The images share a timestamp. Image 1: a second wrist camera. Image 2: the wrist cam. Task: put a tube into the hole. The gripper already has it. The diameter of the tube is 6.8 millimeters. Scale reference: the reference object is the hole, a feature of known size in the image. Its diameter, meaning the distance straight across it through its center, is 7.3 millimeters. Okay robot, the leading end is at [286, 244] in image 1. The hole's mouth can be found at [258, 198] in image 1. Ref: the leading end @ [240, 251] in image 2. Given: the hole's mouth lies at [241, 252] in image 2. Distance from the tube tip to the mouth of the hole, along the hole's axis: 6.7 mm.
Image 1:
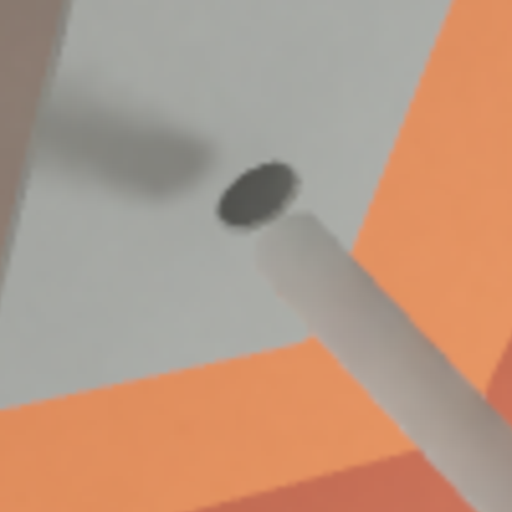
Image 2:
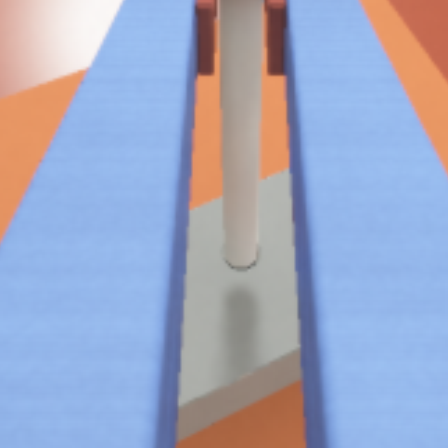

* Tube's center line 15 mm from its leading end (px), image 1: [401, 368]
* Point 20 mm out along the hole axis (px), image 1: [395, 377]
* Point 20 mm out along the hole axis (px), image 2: [251, 204]
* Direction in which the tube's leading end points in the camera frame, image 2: [0.00, 0.67, 0.74]
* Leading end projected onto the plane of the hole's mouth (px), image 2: [237, 267]
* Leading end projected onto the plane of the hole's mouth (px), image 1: [239, 183]
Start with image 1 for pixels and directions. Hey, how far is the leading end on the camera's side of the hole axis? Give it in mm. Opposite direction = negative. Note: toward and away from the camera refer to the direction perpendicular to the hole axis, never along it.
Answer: +3.2
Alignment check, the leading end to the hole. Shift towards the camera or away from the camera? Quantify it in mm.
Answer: 3.2 mm away
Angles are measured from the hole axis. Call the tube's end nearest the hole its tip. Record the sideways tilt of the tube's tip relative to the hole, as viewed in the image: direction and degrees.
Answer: Left, 5°
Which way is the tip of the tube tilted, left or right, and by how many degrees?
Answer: Left, 5 degrees
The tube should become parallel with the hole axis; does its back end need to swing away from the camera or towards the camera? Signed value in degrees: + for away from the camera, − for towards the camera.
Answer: +2
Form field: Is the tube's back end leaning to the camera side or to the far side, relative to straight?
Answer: The back end leans 2° to the camera side.
